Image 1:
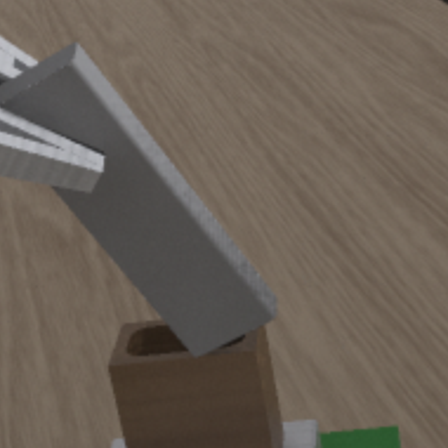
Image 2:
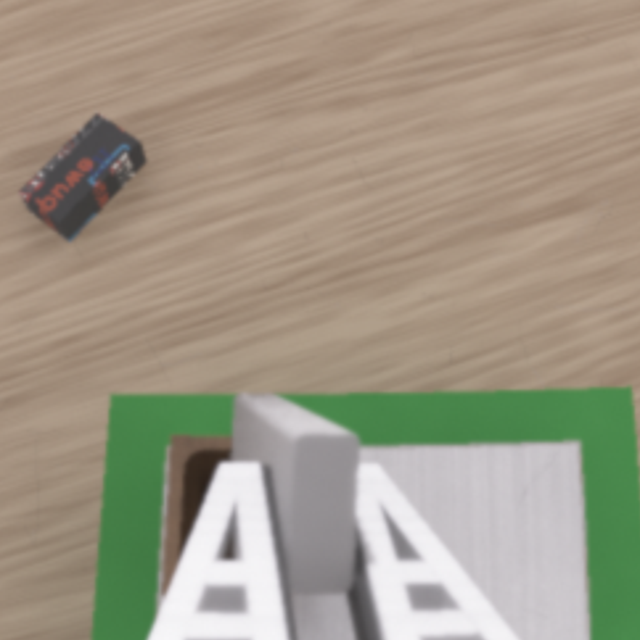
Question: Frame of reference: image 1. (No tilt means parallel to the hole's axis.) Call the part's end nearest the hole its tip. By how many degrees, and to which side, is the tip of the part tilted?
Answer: 24° to the right
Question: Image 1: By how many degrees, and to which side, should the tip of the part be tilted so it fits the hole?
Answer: 24° to the left
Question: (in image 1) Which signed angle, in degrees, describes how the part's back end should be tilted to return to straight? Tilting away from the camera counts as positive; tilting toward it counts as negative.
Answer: +8°
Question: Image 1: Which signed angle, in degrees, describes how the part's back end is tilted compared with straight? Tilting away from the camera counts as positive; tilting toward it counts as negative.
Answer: -8°
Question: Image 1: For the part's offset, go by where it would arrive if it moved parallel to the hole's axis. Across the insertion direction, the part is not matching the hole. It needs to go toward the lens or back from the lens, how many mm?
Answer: Back from the lens, 7.3 mm.
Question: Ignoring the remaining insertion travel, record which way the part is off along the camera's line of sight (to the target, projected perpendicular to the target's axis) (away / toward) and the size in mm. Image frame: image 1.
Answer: Toward, 7.3 mm
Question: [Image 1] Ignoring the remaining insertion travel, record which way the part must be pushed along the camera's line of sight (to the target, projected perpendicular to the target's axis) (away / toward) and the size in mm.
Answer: Away, 7.3 mm
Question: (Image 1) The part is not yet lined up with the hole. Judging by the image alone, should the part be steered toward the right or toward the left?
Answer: Toward the left
